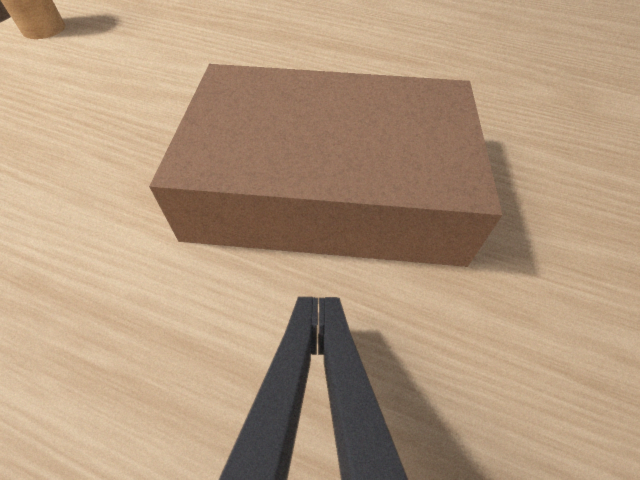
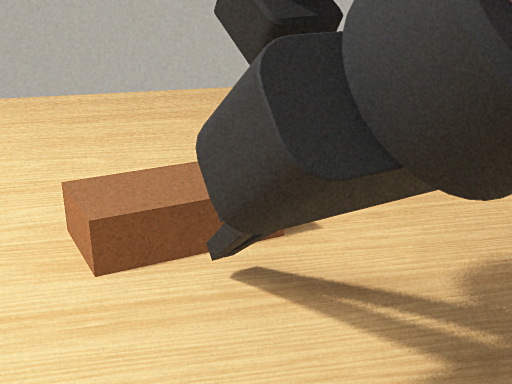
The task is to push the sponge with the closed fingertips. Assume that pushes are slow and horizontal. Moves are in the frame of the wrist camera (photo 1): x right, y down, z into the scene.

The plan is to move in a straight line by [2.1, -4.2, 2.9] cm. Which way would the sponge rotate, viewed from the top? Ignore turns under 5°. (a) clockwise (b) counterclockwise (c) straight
b

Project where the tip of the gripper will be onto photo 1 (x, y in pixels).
[375, 181]

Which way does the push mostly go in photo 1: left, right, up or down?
up

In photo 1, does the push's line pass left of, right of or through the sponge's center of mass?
Right of it

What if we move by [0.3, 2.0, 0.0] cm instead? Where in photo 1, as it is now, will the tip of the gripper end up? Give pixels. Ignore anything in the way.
[329, 381]

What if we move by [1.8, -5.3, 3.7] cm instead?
[364, 156]

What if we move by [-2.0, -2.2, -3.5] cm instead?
[213, 231]
